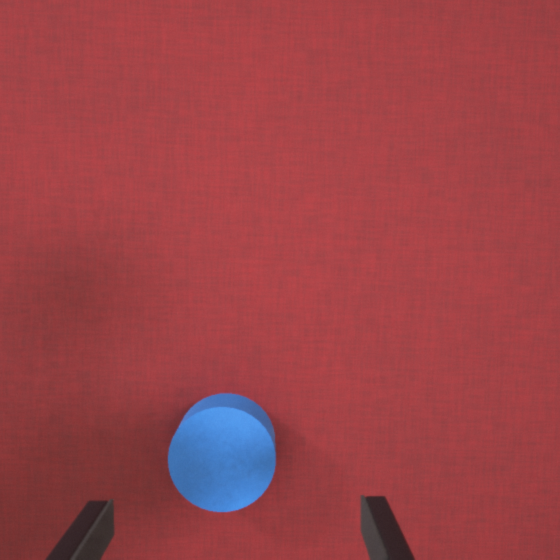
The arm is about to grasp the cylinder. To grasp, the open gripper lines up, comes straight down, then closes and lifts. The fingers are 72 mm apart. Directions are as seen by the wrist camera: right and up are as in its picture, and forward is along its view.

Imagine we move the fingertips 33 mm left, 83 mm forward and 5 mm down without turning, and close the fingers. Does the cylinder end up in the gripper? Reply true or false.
false

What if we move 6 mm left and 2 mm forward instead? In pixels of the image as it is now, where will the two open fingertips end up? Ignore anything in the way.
(95, 513) and (338, 509)

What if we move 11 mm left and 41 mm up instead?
(75, 376) and (321, 374)
